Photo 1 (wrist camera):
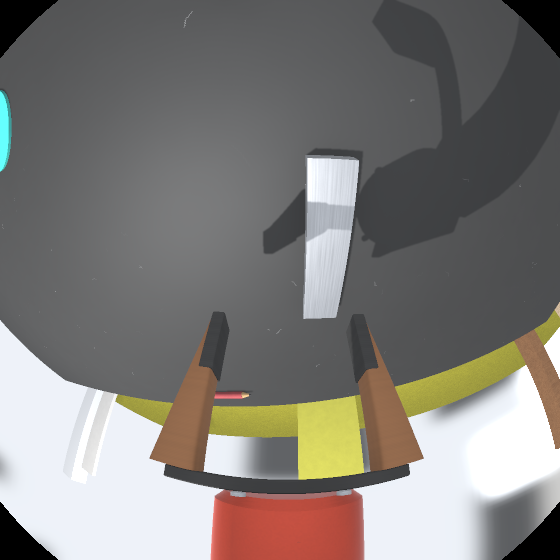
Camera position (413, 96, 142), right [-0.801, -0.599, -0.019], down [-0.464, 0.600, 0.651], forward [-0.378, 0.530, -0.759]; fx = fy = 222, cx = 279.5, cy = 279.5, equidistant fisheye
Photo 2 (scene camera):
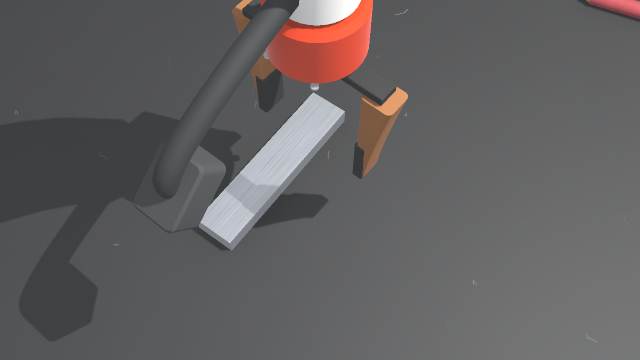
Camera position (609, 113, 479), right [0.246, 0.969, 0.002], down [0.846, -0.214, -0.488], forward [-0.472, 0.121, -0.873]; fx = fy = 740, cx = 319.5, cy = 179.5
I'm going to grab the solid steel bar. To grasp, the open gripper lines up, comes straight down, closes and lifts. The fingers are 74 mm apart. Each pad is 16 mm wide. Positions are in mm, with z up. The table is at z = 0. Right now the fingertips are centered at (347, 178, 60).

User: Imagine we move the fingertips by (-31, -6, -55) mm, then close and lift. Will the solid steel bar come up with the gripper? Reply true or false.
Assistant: true

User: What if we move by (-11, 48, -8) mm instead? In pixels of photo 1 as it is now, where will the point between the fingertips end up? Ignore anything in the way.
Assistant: (261, 350)

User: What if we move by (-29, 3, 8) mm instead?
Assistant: (320, 351)
